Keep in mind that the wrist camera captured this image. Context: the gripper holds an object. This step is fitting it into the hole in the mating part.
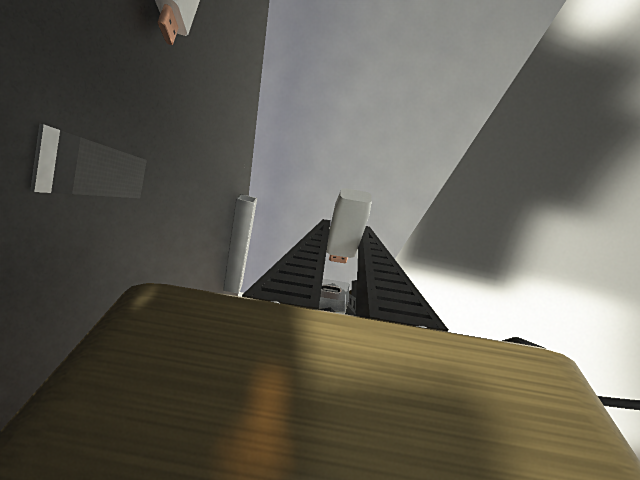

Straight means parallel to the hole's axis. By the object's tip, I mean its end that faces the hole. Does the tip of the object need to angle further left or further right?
Further right
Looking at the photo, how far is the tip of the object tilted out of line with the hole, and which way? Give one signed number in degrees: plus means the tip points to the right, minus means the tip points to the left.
-2°
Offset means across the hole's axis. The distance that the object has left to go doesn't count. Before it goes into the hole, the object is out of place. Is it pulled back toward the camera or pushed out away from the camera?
Pushed out
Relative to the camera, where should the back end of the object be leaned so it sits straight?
Away from the camera
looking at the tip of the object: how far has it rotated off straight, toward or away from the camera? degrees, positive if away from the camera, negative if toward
+4°
